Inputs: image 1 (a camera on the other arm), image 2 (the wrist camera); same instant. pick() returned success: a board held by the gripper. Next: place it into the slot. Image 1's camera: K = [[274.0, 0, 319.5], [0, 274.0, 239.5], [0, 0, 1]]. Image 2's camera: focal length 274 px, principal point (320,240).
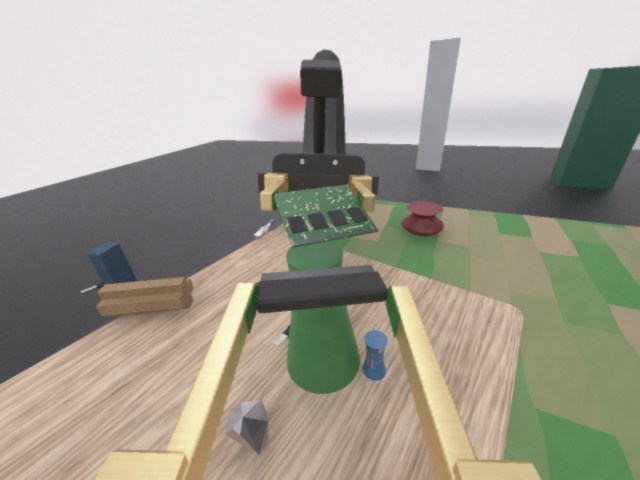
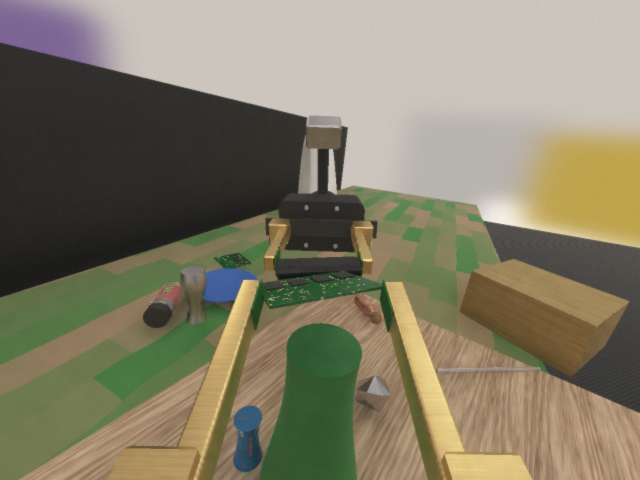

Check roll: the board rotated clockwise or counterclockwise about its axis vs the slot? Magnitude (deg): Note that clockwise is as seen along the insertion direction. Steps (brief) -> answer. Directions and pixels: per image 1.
Across its leading end, its midline runs from (294,246) to (377,231)
Matched to the slot, that would run from (294,247) to (377,230)
So it's rolled about 2° counterclockwise
Answer: 2 degrees counterclockwise
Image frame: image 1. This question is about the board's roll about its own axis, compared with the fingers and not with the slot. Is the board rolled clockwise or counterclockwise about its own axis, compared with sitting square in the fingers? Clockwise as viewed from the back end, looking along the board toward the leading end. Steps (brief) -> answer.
Across its leading end, its midline runs from (294,246) to (377,231)
Square in the fingers, that would run from (294,249) to (378,228)
So it's rolled about 5° counterclockwise
Answer: Counterclockwise
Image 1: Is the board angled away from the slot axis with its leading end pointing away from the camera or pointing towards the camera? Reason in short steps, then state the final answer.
Leading end at (337,238)
50 mm back along its center line: (312,190)
If it were straight, that would be at (324,206)
The difference has a component of 20.8 px towards the camera
At about 1.24 px/mm, that's 20.8 / 1.24 = 16.8 mm
Its back end leans asin(16.8 / 50) = 20° that way, so its leading end points away from the camera
Answer: Away
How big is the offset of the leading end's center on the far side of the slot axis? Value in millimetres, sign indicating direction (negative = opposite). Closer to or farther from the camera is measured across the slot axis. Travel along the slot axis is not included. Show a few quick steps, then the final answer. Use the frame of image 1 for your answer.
Image 1: leading end at (337,238), slot at (317,273)
Image 2: leading end at (301,278), slot at (320,275)
Let g be the gap along the axis, d the offset away from image 1's camera, and s the offset to the right in image 1
s ≈ 17.2 mm
In image 1 it looks 17.6 mm out along the axis: 0.61 g - 0.79 d + 0.07 s = 17.6
In image 2 it looks -2.0 mm out along the axis: 0.47 g + 0.75 d - 0.47 s = -2.0
Solving: g = 20.6 mm, d = -4.8 mm
Answer: -4.8
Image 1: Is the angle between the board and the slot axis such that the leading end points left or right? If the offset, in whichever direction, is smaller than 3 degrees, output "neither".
Right
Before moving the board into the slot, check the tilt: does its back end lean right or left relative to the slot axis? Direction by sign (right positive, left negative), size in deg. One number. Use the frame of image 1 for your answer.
-7
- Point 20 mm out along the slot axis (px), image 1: (313,253)
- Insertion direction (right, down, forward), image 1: [0.14, 0.50, -0.85]
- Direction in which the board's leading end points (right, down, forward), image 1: [0.34, 0.70, -0.63]
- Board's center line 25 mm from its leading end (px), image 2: (314,285)
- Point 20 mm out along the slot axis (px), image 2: (325,289)
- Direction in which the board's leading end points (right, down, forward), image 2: [-0.34, -0.03, 0.94]
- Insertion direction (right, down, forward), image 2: [-0.14, -0.33, 0.93]
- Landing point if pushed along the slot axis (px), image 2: (299,264)
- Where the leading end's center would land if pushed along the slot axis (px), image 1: (345,257)
